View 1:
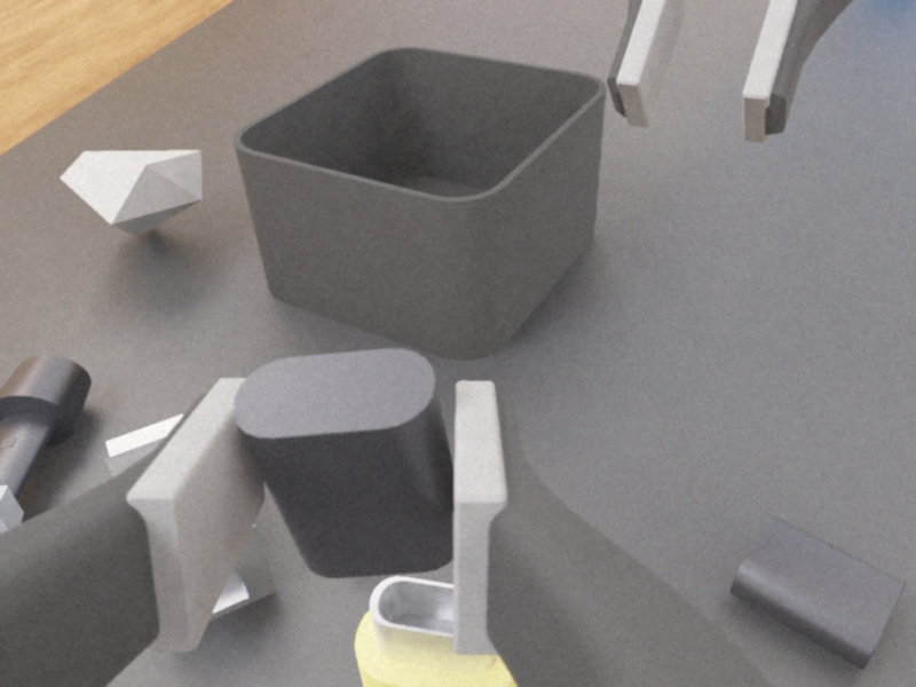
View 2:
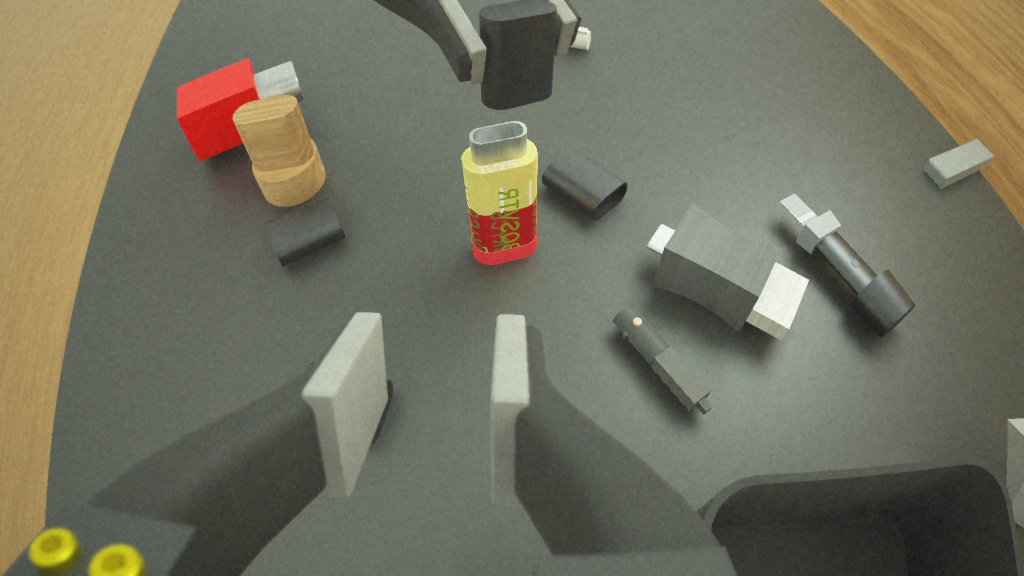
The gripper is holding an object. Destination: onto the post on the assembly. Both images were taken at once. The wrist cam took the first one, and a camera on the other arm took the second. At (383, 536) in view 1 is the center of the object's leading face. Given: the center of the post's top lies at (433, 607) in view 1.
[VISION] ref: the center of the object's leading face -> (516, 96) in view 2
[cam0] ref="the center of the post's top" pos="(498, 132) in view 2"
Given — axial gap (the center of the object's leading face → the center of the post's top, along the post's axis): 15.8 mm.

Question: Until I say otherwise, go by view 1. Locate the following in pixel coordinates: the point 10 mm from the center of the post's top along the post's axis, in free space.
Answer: (429, 570)
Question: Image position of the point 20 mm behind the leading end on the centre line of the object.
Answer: (355, 455)
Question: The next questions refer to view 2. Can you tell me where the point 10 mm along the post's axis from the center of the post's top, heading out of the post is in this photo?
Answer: (496, 111)
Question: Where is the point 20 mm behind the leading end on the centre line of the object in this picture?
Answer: (517, 44)
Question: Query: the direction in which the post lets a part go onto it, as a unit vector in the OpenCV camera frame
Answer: [0.03, 0.56, 0.83]
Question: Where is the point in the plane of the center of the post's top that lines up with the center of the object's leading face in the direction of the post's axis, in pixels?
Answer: (517, 130)
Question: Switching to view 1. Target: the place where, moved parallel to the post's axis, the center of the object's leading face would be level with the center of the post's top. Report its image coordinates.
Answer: (393, 595)
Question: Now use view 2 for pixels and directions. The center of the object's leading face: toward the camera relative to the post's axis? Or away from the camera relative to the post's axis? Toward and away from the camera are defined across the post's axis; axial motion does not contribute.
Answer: away
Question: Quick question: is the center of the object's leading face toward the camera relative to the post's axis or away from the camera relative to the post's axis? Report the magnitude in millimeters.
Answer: 0.8 mm away
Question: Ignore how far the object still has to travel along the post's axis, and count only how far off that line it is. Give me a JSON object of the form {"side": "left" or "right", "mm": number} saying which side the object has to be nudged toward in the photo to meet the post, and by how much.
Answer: {"side": "left", "mm": 7.1}
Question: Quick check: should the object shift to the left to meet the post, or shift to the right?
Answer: It should shift to the left.
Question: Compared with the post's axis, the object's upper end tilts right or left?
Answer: right
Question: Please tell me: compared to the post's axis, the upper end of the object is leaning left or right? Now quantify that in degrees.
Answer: 2 deg right
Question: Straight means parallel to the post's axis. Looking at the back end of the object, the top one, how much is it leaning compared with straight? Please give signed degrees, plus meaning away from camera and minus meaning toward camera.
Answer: +6°
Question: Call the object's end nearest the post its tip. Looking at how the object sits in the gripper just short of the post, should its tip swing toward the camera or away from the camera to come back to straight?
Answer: Its tip should swing 6° away from the camera.
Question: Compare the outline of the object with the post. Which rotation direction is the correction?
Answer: Clockwise
